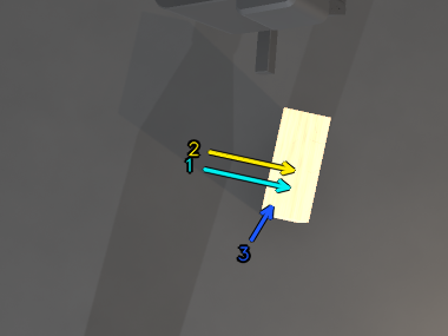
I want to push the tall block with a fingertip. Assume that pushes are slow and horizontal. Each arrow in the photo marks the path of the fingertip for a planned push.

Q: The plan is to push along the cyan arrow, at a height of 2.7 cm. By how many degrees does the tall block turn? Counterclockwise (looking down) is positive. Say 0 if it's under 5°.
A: 26
